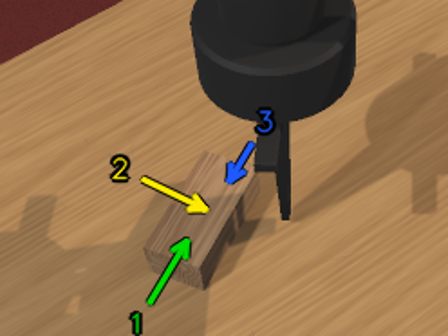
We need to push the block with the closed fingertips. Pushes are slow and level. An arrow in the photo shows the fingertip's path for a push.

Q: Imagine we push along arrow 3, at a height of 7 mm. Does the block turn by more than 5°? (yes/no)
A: no
